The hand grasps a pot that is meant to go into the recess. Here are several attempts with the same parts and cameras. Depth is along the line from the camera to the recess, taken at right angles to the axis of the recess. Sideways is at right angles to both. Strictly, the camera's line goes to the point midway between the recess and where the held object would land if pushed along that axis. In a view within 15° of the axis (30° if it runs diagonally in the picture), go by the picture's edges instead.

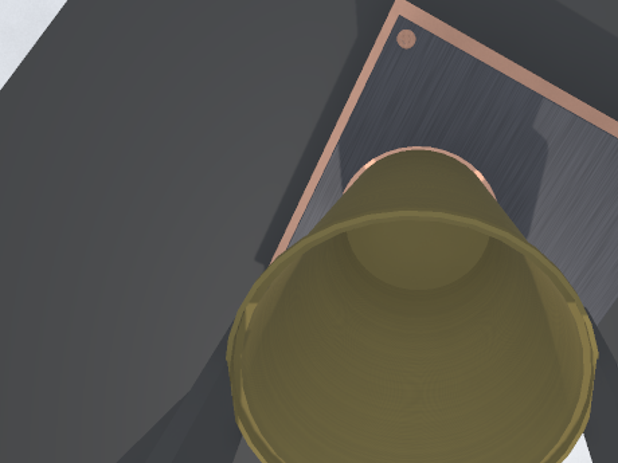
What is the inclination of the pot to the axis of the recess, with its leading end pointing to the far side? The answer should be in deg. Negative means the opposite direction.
0

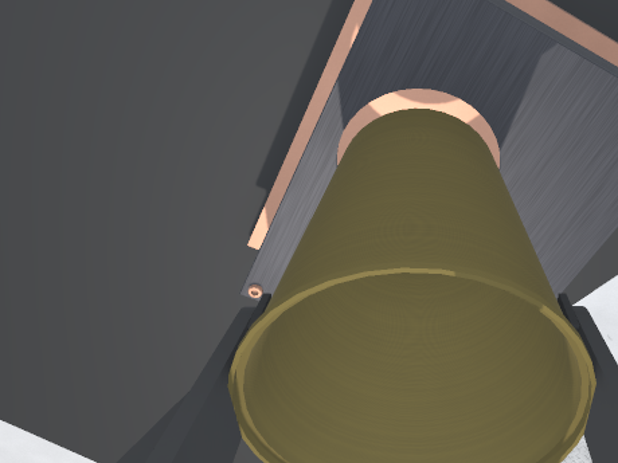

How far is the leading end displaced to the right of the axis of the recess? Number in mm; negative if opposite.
0

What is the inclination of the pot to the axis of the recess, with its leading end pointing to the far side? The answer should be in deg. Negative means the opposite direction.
0

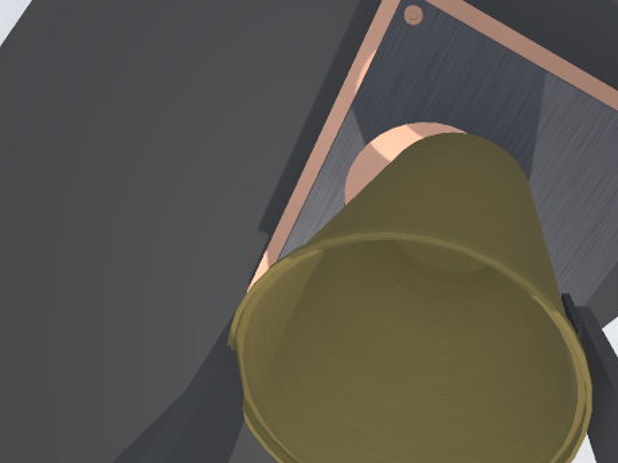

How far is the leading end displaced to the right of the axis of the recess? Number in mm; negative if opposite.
+10

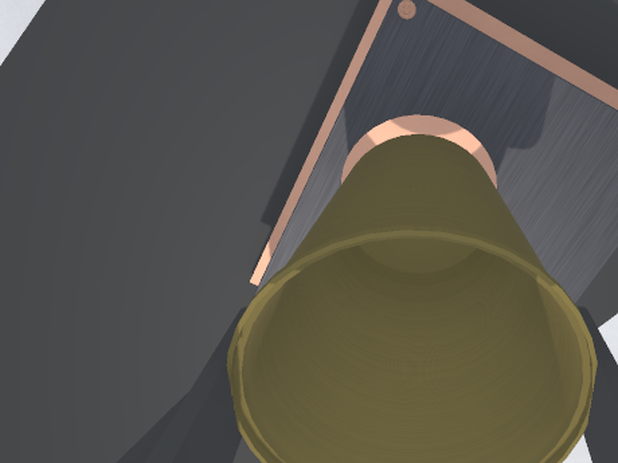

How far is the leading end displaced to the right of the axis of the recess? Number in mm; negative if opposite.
0

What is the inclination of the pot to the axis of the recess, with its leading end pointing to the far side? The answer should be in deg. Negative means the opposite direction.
0

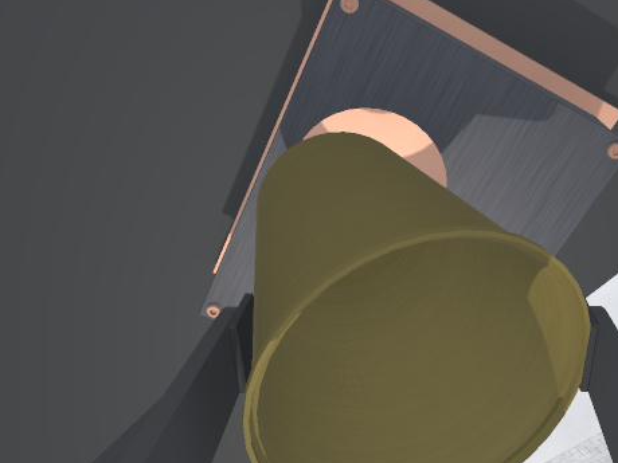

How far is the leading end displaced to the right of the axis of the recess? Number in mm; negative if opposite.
-8

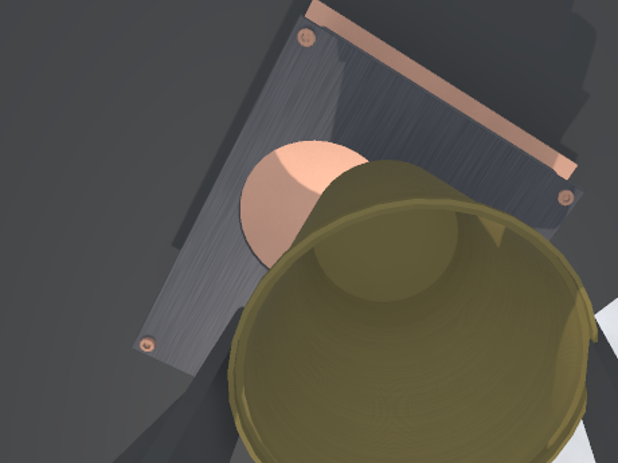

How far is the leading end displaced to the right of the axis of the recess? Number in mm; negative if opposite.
+25

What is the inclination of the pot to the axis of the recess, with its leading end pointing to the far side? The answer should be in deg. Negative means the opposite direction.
+5

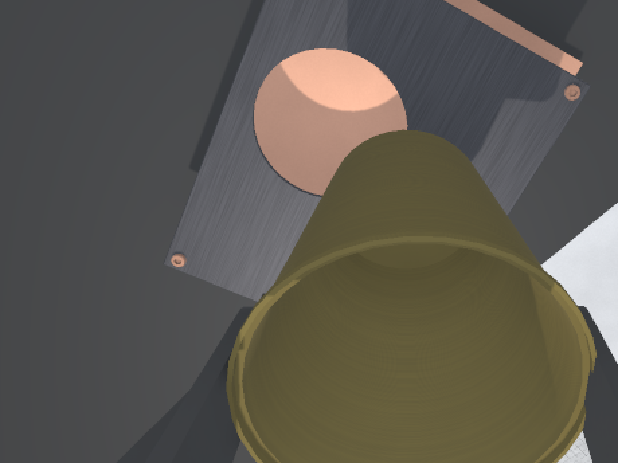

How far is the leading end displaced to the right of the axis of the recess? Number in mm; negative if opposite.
+33

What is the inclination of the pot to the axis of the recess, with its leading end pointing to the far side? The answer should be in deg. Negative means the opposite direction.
0

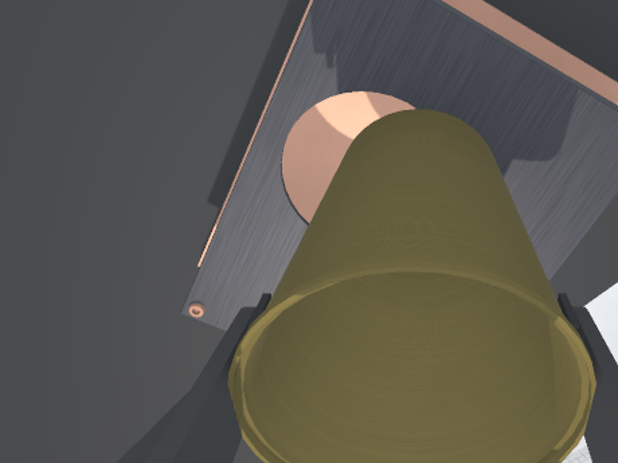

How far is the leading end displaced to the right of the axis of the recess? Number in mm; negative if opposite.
+18

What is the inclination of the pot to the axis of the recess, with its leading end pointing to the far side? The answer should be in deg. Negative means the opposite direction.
-5
